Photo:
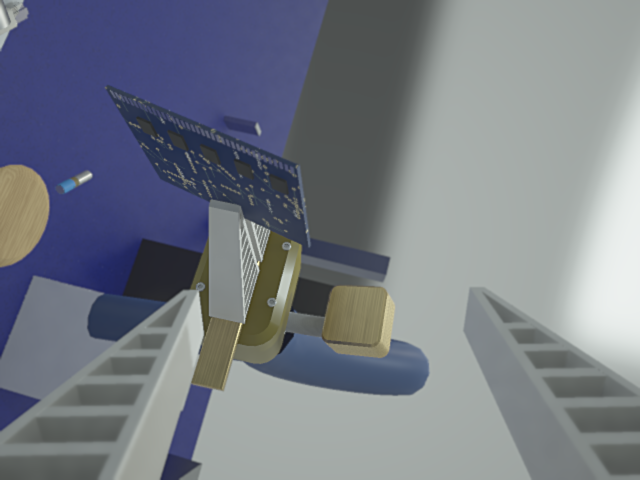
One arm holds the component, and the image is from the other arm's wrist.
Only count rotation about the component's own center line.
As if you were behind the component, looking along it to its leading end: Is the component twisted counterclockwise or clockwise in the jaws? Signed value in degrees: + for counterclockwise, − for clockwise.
16

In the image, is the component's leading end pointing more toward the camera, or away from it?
toward

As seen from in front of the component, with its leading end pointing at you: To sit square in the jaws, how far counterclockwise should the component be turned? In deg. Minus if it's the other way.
16
